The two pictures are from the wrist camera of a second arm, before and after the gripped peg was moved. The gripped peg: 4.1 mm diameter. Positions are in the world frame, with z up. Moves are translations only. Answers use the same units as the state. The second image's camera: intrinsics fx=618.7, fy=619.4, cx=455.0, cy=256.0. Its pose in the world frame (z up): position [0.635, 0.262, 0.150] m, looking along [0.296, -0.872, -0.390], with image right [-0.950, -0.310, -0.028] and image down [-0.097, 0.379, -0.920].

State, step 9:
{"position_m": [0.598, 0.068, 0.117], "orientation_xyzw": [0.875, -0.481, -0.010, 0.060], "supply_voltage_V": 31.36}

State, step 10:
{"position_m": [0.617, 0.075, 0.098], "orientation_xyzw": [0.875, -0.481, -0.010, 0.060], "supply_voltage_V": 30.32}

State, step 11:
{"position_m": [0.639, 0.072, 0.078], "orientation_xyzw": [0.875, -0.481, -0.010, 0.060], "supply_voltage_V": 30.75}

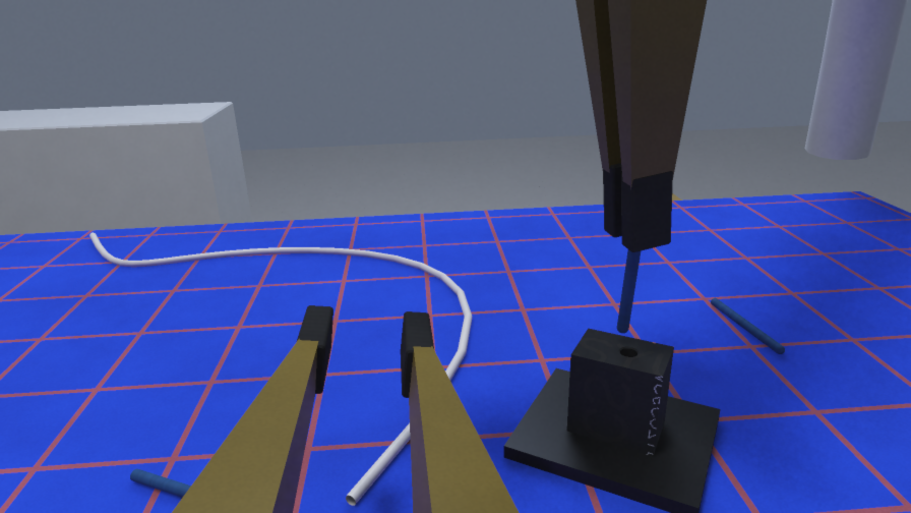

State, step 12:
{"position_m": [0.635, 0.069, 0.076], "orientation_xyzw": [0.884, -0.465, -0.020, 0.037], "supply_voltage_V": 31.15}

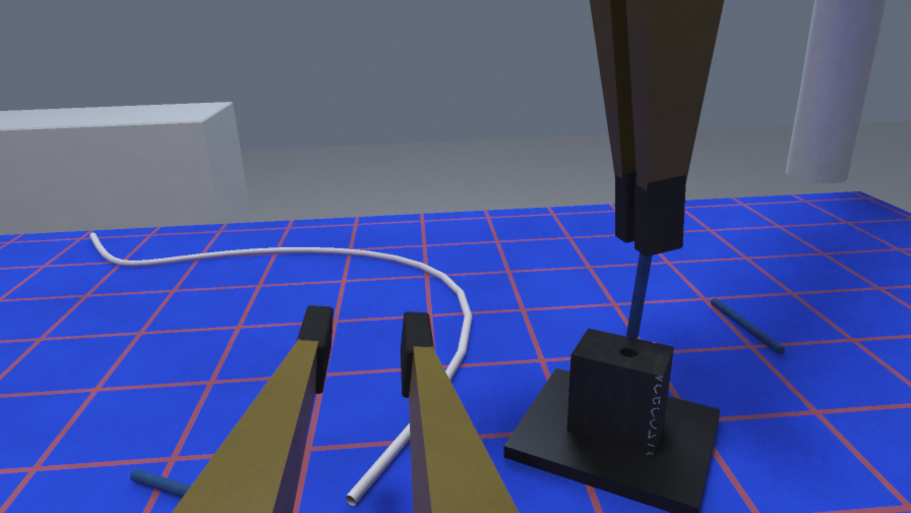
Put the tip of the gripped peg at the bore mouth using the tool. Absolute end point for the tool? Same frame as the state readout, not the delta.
[0.635, 0.075, 0.075]
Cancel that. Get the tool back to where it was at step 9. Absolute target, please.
[0.598, 0.068, 0.117]
